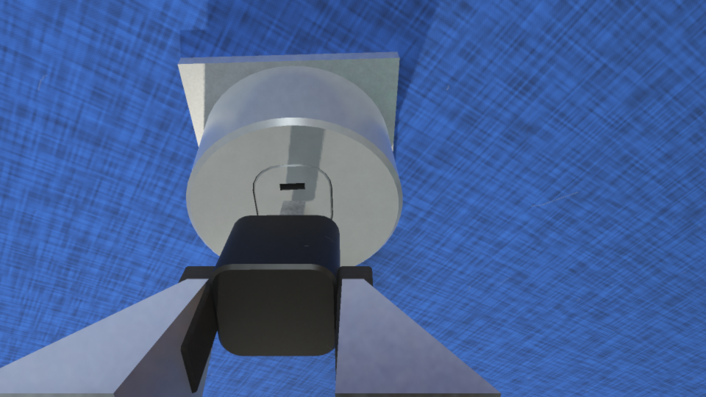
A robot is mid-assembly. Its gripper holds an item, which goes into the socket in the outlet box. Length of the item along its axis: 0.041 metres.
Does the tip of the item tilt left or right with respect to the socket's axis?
right

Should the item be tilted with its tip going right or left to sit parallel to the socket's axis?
left

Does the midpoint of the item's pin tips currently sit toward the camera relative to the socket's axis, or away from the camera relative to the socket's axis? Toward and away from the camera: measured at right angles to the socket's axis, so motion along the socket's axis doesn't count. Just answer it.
away

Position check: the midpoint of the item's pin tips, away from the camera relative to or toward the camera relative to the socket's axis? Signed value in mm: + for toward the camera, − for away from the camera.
-3.7

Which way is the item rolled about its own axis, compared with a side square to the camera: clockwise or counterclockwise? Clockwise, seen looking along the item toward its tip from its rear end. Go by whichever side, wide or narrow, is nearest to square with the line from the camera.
counterclockwise

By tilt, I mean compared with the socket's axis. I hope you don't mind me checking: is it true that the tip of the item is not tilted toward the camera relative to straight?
Yes

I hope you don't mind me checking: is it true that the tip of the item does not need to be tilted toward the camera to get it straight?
No

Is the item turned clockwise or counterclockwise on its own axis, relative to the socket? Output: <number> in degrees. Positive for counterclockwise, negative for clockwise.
0

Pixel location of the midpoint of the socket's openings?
[294, 203]

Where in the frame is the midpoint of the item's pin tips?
[295, 221]

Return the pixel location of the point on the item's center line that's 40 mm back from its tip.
[276, 312]

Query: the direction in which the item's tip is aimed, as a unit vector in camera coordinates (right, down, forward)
[0.00, -0.45, 0.89]

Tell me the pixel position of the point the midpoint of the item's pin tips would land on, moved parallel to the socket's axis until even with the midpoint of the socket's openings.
[296, 212]
